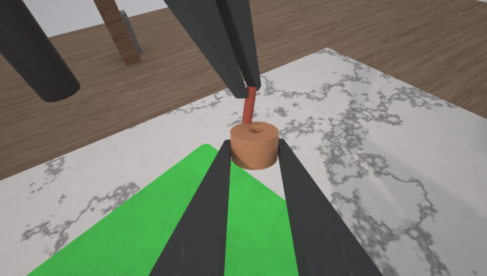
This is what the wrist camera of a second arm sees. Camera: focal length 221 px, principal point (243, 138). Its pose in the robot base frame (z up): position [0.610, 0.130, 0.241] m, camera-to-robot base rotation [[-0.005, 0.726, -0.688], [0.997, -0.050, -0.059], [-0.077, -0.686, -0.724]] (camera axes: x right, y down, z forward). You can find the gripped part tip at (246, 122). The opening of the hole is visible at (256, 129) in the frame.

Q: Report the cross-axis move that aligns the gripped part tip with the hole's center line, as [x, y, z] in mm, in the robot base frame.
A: [5.8, 6.2, 1.8]
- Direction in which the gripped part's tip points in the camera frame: [-0.14, 0.94, 0.31]
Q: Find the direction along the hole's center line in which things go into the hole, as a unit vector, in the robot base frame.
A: [0.34, -0.05, -0.94]
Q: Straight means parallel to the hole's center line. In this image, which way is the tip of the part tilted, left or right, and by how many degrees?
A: Left, 9 degrees
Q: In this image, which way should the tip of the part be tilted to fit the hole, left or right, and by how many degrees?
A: Right, 9 degrees
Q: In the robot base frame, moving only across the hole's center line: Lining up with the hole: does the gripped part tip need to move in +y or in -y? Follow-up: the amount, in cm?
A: +y, 0.62 cm
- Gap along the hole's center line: 0.28 cm
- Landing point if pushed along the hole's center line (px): (246, 126)
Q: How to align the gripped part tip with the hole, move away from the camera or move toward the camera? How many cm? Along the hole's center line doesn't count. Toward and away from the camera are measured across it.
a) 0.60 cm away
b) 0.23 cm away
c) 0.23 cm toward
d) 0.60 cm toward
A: d
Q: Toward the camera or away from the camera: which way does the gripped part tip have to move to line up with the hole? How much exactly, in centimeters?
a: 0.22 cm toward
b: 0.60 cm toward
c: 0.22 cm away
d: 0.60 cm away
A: b
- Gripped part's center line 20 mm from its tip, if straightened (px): (246, 93)
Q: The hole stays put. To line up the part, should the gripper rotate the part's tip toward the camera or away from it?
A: Rotate the tip 9° away from the camera.
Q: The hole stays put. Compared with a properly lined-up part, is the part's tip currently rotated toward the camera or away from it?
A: The tip is rotated 9° toward the camera.
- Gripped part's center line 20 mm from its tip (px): (251, 92)
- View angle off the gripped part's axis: 76 degrees
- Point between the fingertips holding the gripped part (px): (249, 94)
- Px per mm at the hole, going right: 1.5
